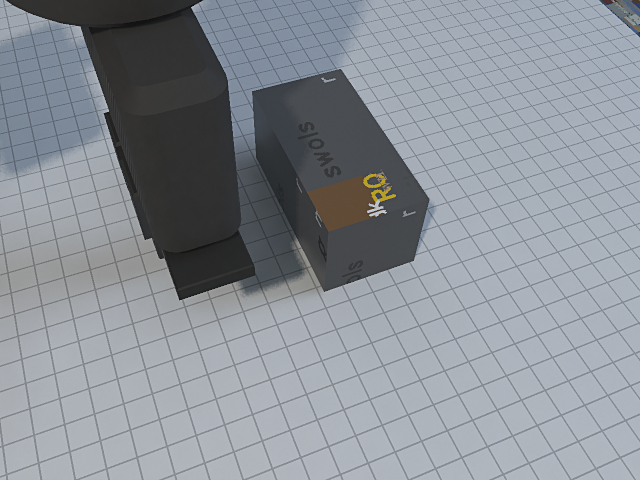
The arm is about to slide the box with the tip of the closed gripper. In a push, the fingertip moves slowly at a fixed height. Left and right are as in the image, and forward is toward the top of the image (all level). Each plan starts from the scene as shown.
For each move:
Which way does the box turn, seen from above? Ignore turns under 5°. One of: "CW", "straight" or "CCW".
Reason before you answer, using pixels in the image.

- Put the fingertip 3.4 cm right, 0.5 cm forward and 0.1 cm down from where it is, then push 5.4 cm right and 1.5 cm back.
Center of mass: (332, 175)
Path: (261, 227) to (389, 257)
Looking along the push, its line passes 2.9 cm right of the center of mass.
Pushing on the right turns it counterclockwise.
Answer: CCW

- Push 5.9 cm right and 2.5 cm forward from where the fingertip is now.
Center of mass: (332, 175)
Path: (180, 233) to (321, 190)
The line of the push goes through the center of mass.
That leaves almost no lever to turn it.
Answer: straight

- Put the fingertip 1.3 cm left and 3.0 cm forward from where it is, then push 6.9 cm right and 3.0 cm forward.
Center of mass: (332, 175)
Path: (159, 178) to (315, 135)
Looking along the push, its line passes 3.3 cm left of the center of mass.
Pushing on the left turns it clockwise.
Answer: CW

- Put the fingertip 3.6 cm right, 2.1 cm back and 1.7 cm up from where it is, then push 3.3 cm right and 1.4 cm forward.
Center of mass: (332, 175)
Path: (262, 251) to (348, 223)
Looking along the push, its line passes 3.3 cm right of the center of mass.
Pushing on the right turns it counterclockwise.
Answer: CCW

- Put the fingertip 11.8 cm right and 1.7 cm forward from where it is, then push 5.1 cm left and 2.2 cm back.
Center of mass: (332, 175)
Path: (454, 208) to (339, 246)
Looking along the push, its line passes 3.1 cm left of the center of mass.
Pushing on the left turns it clockwise.
Answer: CW

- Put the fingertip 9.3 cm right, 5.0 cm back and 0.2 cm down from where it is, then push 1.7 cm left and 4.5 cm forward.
Center of mass: (332, 175)
Path: (409, 347) to (360, 249)
The line of the push goes through the center of mass.
That leaves almost no lever to turn it.
Answer: straight
